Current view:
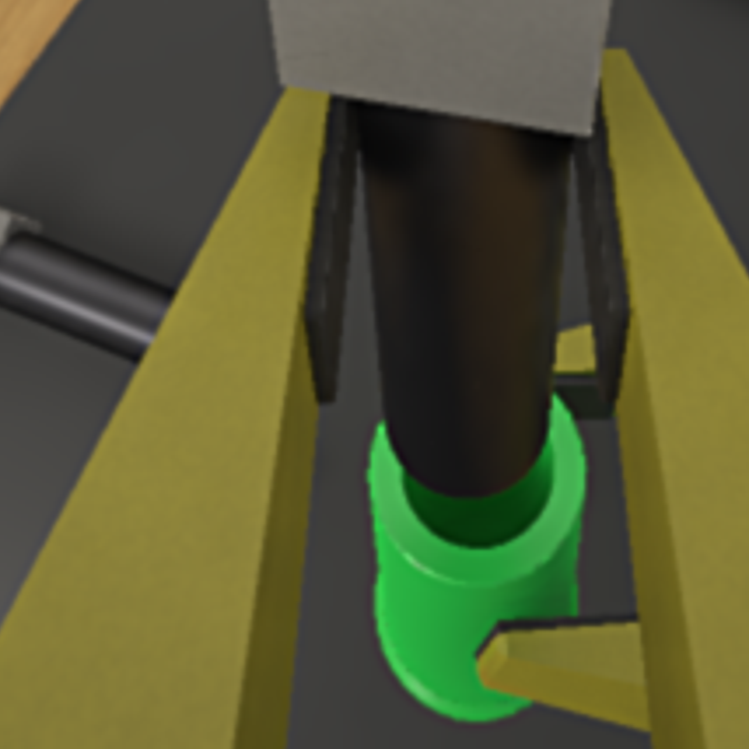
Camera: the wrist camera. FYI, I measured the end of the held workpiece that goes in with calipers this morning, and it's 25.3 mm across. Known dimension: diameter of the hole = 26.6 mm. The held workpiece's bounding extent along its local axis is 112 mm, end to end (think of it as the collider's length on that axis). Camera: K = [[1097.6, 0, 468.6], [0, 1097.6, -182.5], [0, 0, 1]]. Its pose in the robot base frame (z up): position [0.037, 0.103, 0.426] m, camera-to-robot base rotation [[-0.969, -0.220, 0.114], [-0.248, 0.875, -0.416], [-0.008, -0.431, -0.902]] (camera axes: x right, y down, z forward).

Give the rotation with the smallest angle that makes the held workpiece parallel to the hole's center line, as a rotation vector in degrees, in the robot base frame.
[0, 0, 0]
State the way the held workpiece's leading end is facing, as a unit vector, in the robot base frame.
[-0.12, 0.49, -0.86]
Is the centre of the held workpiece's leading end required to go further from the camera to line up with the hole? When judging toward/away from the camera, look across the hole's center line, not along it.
Yes
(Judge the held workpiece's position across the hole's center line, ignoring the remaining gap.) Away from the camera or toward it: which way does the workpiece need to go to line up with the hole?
away
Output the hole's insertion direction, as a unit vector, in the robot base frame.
[-0.12, 0.49, -0.86]
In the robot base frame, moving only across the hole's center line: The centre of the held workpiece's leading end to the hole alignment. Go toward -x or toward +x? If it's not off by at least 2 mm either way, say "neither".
neither
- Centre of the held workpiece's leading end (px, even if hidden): [467, 415]
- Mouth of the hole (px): [477, 463]
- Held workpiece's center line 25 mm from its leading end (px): [466, 321]
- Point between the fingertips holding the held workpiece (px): [465, 87]
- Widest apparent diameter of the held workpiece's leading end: 142 px
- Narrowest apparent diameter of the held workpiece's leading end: 140 px
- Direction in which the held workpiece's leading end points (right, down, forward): [0.00, 0.83, 0.56]
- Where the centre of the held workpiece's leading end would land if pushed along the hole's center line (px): [467, 506]
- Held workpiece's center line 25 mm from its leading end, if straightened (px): [466, 321]
